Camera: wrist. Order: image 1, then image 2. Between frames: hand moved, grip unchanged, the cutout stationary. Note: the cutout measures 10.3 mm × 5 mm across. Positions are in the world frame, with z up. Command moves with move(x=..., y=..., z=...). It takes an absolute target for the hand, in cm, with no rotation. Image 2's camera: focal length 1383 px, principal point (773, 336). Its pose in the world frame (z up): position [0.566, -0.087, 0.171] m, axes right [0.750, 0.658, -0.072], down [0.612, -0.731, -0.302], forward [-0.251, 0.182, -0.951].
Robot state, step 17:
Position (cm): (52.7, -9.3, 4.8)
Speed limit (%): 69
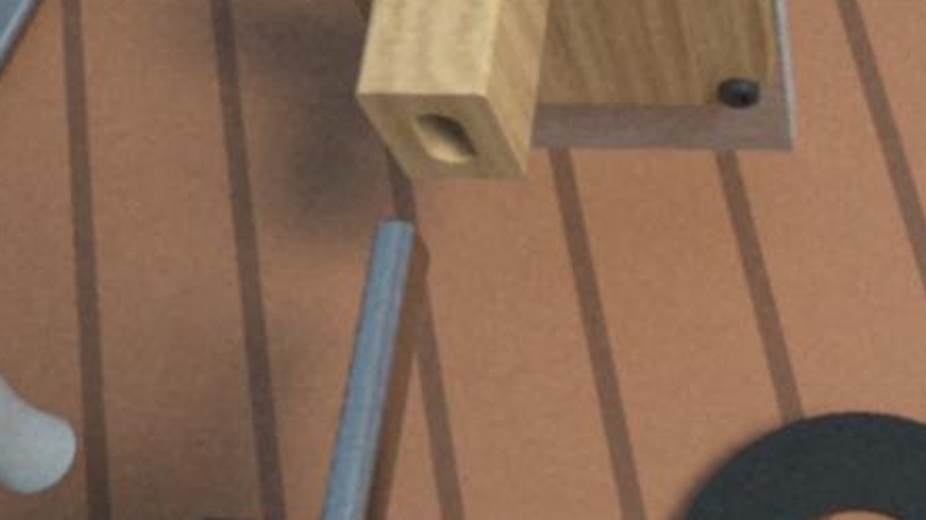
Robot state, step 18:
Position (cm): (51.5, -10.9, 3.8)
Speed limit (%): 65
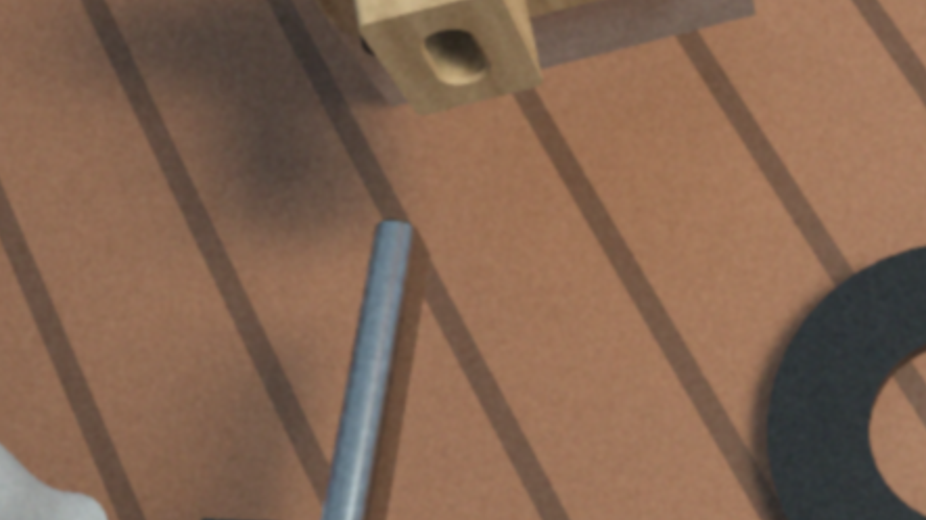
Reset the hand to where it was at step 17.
move(x=52.7, y=-9.3, z=4.8)
